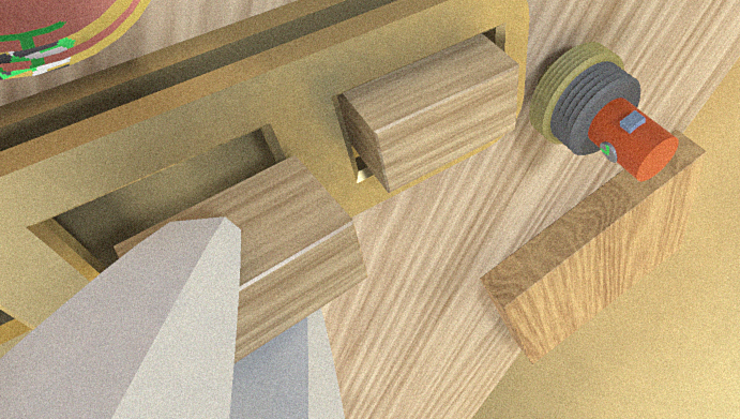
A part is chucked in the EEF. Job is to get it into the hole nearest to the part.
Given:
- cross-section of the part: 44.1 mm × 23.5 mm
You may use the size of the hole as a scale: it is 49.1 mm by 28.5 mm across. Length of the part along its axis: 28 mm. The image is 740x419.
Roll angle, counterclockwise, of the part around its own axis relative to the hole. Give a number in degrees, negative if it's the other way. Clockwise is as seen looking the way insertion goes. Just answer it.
-3
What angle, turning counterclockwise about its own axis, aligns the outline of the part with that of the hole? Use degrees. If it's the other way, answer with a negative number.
3
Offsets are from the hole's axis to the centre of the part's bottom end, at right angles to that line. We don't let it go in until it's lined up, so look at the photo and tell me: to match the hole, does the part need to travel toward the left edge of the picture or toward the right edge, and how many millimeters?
Toward the left edge, 7 mm
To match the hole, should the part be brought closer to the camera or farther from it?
Closer
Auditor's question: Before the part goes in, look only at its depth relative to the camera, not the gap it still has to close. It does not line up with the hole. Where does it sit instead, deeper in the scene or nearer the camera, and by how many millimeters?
Deeper in the scene, 4 mm
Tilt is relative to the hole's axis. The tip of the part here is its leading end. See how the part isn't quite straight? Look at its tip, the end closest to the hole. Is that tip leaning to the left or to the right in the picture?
Left
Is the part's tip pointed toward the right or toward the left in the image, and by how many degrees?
Toward the left, 6°
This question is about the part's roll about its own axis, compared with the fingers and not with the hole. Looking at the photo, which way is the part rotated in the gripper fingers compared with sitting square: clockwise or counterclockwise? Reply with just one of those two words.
clockwise
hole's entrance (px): (189, 215)
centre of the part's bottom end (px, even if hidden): (227, 226)
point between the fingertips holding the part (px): (252, 257)
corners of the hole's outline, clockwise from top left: (42, 228), (265, 132), (298, 206), (118, 294)
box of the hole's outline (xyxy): [42, 132, 298, 294]
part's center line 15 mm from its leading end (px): (253, 264)
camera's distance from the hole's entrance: 14.5 cm
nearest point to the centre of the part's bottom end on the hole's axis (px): (194, 226)
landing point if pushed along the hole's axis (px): (222, 216)
